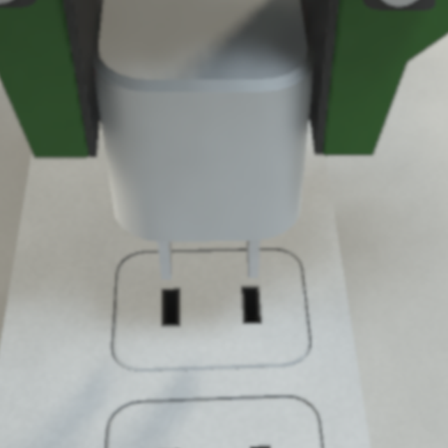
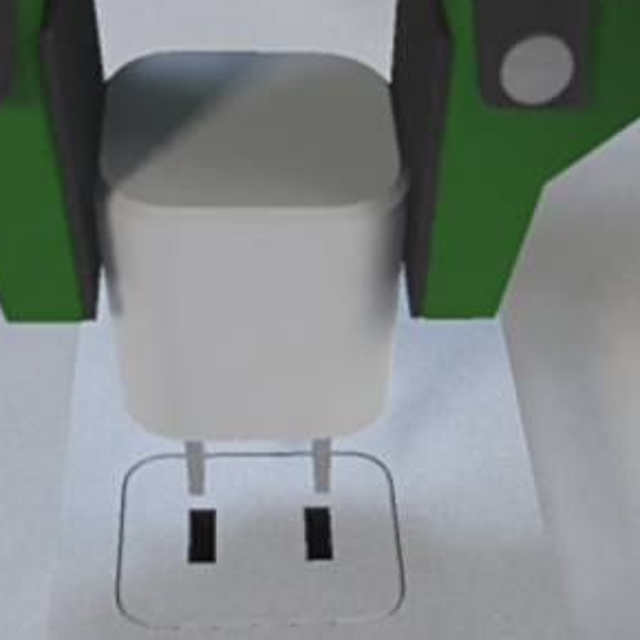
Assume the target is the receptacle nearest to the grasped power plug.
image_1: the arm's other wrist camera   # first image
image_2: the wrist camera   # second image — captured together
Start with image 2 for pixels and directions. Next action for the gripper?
It's lined up and straight, so slide it straight in.
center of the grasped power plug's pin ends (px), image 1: [209, 264]
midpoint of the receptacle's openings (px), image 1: [211, 305]
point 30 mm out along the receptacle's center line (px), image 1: [206, 161]
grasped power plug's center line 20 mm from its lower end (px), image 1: [207, 161]
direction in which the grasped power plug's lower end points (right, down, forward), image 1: [-0.06, 0.62, 0.78]
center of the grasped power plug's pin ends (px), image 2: [259, 473]
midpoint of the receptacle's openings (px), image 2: [260, 534]
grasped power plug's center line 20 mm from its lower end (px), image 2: [255, 326]
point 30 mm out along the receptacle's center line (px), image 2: [256, 325]
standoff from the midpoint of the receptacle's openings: 10 mm
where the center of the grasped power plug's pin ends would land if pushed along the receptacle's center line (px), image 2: [260, 534]
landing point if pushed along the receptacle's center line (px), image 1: [211, 306]
